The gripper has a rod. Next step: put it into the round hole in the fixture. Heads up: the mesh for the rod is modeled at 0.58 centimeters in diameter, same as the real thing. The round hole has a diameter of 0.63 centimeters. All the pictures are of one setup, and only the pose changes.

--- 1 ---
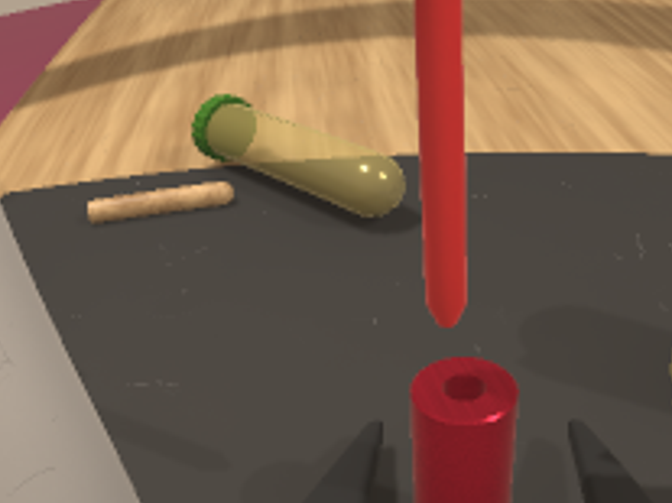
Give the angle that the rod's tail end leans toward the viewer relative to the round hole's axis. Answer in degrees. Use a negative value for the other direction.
-5
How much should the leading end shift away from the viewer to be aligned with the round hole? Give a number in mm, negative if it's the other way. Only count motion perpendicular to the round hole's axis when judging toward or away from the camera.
-2.5
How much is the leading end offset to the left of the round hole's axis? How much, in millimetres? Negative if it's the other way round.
+2.6
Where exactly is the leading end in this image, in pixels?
(446, 322)
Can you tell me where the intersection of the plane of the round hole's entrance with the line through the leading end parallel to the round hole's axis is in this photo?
(446, 376)

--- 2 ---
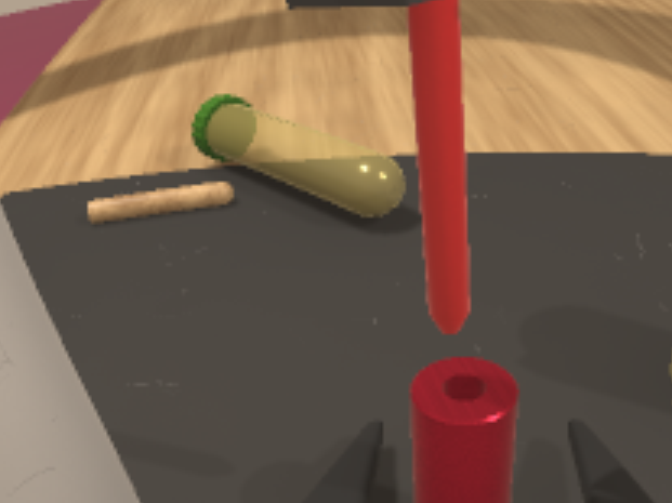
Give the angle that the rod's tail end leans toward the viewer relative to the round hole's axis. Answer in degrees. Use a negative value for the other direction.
+5
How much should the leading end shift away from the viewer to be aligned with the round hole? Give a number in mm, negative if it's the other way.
-1.8
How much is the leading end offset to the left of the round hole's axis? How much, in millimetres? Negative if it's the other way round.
+2.1
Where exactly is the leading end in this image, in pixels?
(450, 328)
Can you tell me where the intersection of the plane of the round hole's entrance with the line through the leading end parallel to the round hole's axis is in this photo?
(450, 379)

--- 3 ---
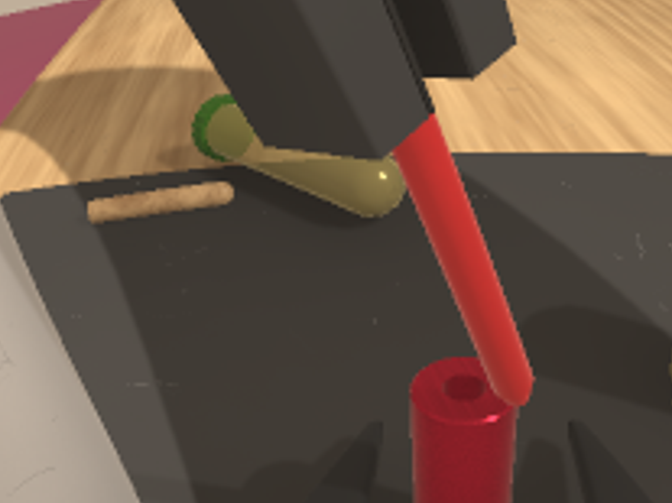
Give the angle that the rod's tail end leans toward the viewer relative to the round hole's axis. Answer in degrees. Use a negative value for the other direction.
+9
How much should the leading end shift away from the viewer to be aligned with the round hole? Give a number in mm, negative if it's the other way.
+5.6
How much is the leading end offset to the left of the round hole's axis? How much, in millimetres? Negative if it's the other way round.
-7.9
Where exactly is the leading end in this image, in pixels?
(519, 398)
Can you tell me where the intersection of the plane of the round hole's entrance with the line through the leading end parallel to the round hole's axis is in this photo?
(518, 414)

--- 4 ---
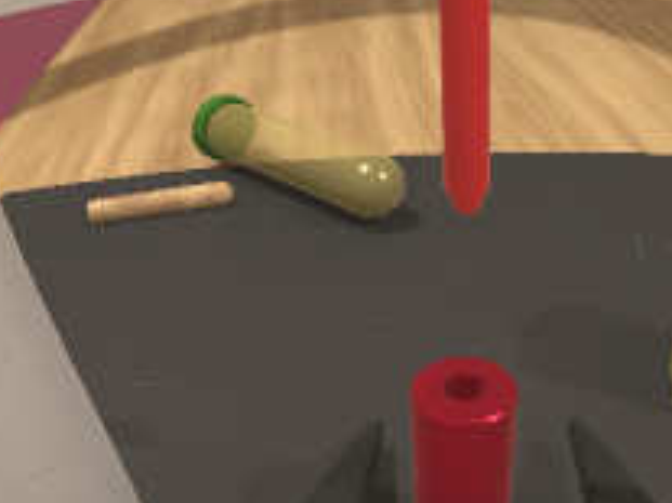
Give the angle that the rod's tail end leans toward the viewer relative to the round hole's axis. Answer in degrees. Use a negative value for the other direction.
+2
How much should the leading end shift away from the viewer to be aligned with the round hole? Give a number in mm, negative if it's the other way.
-2.2
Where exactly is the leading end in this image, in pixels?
(467, 208)
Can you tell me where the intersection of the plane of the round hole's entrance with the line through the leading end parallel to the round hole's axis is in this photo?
(464, 378)

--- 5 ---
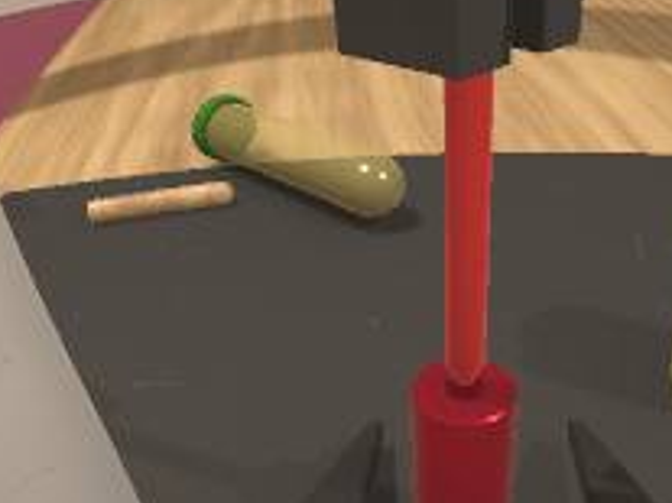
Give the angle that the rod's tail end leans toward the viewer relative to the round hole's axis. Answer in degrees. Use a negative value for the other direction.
0
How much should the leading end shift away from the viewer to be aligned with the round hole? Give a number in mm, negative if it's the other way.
0.0
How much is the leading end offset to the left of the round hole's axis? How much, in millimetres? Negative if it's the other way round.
0.0
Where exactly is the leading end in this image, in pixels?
(464, 380)
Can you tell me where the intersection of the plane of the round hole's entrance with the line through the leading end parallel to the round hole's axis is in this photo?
(464, 387)

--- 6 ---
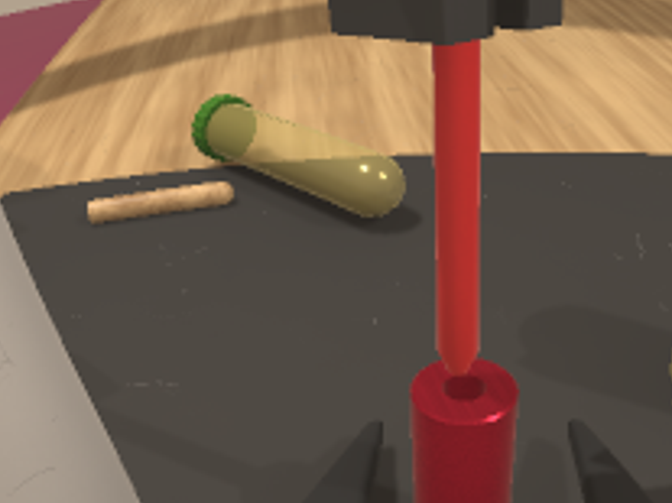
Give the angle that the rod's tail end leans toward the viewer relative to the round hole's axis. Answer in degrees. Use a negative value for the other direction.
-6
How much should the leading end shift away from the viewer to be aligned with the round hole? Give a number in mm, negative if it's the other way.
-0.7
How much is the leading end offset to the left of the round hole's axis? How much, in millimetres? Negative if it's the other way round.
+1.0
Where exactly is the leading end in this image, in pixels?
(457, 370)
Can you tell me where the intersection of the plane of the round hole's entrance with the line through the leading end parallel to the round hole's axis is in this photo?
(457, 384)

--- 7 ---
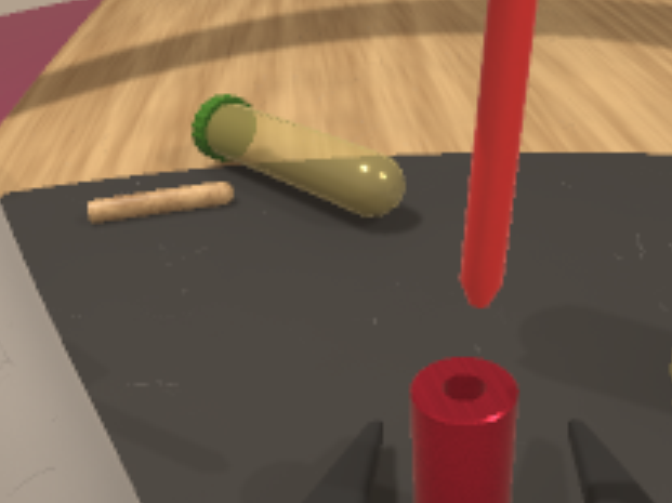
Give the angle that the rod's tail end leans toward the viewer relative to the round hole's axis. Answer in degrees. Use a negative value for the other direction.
-5
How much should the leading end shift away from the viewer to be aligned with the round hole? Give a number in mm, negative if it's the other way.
-0.3
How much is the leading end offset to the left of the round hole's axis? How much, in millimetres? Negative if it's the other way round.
-1.8
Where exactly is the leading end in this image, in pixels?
(478, 303)
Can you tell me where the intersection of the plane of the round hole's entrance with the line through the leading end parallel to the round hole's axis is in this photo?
(476, 386)

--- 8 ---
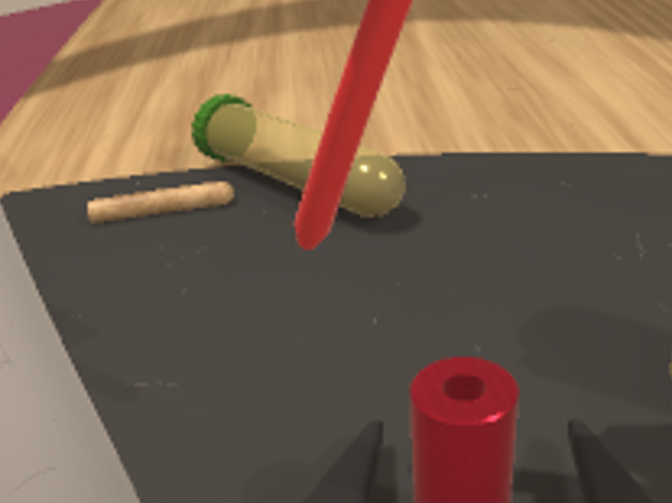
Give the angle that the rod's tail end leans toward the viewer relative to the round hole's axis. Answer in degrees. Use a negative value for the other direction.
+5
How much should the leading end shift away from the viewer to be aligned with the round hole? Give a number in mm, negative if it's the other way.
-24.9
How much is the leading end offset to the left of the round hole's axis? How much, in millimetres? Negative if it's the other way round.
+22.9
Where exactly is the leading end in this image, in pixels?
(306, 244)
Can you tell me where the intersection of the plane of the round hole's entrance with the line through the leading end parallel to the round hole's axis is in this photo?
(312, 304)
